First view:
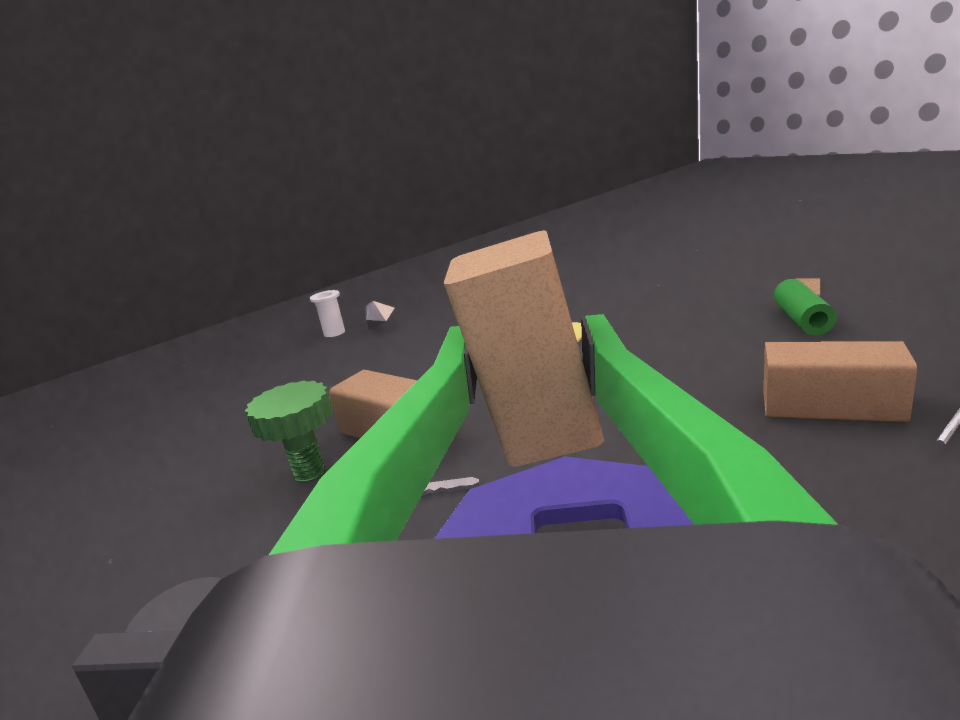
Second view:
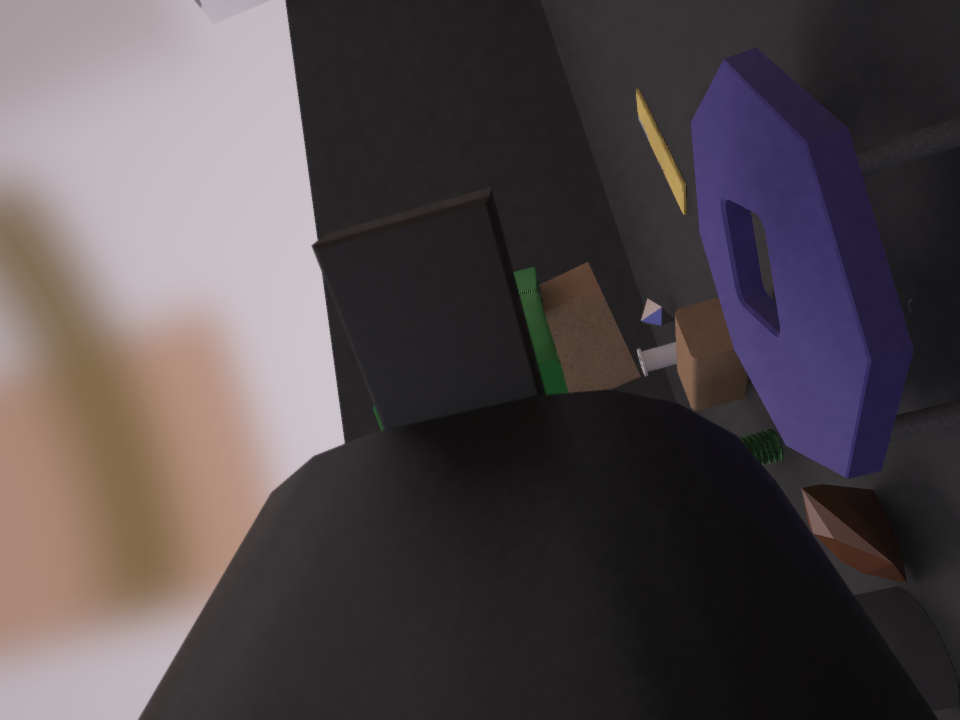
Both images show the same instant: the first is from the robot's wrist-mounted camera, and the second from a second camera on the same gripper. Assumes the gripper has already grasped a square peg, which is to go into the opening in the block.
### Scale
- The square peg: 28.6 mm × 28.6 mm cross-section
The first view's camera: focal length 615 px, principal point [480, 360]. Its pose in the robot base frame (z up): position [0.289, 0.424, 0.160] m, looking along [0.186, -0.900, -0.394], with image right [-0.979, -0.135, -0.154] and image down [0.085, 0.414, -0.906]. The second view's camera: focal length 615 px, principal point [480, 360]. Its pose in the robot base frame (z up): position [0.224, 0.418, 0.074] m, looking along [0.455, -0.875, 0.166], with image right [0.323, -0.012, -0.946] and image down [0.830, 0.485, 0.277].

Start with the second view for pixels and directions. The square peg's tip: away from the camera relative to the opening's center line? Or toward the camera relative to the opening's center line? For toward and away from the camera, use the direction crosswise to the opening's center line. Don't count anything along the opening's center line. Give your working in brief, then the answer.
The second view: leading end at [613, 317], opening at [748, 264]
The first view: leading end at [552, 431], opening at [582, 533]
Let g be the gap along the axis, d the offset away from the second view's camera, and s the offset downward in the second view
s ≈ 3.3 mm
In the second view it looks 36.4 mm out along the axis: 0.96 g + 0.26 d = 36.4
In the first view it looks -5.4 mm across the axis (right is positive): -0.4 d - 0.92 s = -5.4
Solving: g = 36.3 mm, d = 5.9 mm
Final answer: away

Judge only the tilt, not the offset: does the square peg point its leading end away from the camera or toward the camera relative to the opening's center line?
toward

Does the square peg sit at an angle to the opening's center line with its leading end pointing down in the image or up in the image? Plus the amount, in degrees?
8° up

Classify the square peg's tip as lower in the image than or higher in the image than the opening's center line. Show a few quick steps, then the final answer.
Leading end at [613, 317], opening at [748, 264]
Gap along the axis ≈ 36.1 mm
Pushed straight in, it lands at [745, 278]
Its miss has a component of 12.3 px down in the image
Scale that way ≈ 3.79 px/mm
Offset = 12.3 / 3.79 = 3.2 mm
Final answer: lower

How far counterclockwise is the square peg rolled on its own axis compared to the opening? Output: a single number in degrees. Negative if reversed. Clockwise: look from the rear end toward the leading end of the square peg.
0

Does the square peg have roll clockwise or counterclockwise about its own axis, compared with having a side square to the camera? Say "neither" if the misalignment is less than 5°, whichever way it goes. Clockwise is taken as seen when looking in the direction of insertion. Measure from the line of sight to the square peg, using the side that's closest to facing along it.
clockwise

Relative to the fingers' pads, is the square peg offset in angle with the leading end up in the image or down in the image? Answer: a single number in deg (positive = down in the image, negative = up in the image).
-12
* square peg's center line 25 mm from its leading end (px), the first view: [529, 358]
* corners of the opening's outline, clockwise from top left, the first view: [533, 508], [622, 500], [639, 563], [536, 572]
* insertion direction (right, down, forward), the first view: [0.15, 0.91, 0.39]
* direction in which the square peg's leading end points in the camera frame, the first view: [0.31, 0.88, 0.37]
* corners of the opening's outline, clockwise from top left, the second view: [719, 198], [761, 220], [780, 338], [738, 299]
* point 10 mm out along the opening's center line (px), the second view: [709, 276]
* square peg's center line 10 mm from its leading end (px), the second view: [580, 332]
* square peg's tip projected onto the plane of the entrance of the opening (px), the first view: [564, 526]
